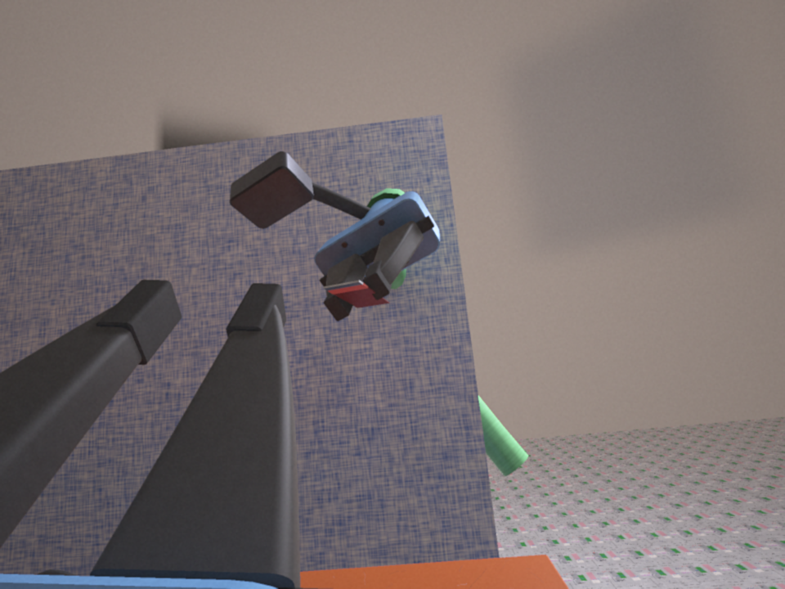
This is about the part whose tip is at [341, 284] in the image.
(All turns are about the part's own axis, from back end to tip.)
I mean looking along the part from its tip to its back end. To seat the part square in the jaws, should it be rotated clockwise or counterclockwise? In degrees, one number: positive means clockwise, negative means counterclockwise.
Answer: -18
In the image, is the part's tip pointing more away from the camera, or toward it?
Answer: Toward
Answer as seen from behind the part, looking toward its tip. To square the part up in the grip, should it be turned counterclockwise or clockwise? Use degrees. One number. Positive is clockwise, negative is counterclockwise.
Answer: 18
